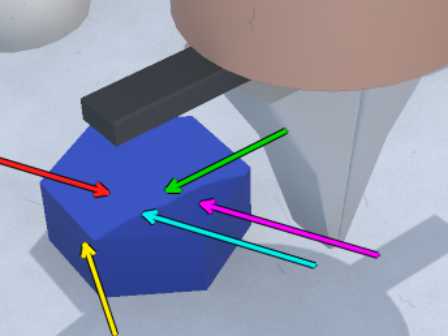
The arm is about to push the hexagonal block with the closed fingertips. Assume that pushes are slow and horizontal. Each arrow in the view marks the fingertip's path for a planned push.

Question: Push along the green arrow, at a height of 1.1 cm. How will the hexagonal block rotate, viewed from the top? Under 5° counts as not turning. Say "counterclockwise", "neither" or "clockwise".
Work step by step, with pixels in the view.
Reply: The push goes from (285, 131) to (167, 190).
In the view, it goes mostly left.
The center of mass is at (147, 204).
The push's line passes through the center of mass.
Pushing left, through the center of mass, slides it with almost no turn.
Answer: neither
